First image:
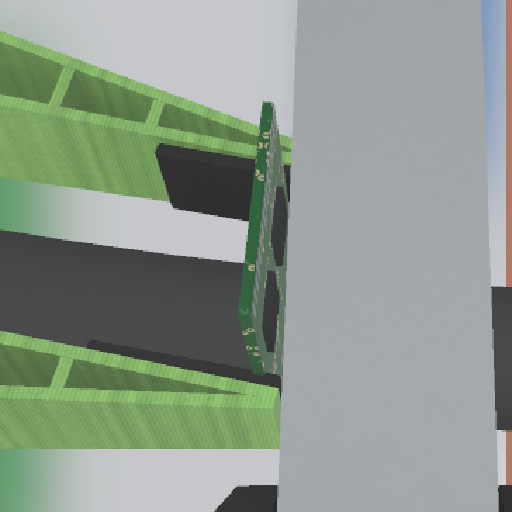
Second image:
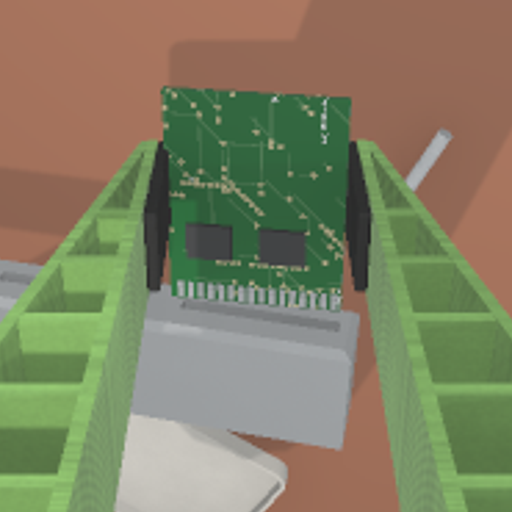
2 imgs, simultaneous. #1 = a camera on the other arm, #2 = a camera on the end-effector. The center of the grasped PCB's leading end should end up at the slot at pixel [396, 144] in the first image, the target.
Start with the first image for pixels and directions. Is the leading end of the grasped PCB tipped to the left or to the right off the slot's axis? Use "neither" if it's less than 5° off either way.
neither
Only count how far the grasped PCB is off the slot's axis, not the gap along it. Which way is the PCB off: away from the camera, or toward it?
away
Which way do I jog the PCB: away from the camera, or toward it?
toward
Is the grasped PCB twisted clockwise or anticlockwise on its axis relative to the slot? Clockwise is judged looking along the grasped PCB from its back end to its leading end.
anticlockwise
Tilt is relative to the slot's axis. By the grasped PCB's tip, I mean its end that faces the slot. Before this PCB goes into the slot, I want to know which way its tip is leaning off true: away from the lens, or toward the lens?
Away from the lens
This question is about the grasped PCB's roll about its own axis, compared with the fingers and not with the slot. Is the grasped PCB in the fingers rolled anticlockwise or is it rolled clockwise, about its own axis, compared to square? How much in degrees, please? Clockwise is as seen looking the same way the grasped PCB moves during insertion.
clockwise, 9°
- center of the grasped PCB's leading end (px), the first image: (256, 203)
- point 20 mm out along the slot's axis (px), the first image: (396, 231)
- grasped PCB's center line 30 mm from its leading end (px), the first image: (277, 313)
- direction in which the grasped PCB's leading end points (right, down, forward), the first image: [0.00, -0.41, -0.91]
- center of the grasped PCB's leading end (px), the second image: (255, 302)
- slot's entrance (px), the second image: (260, 315)
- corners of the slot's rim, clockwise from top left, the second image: (184, 298), (341, 322), (338, 332), (180, 307)
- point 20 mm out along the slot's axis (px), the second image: (264, 237)
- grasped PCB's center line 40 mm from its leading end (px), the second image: (255, 114)
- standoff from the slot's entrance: 16.3 mm
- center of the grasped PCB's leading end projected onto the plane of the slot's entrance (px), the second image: (252, 368)
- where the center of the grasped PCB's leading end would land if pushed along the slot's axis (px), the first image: (241, 129)
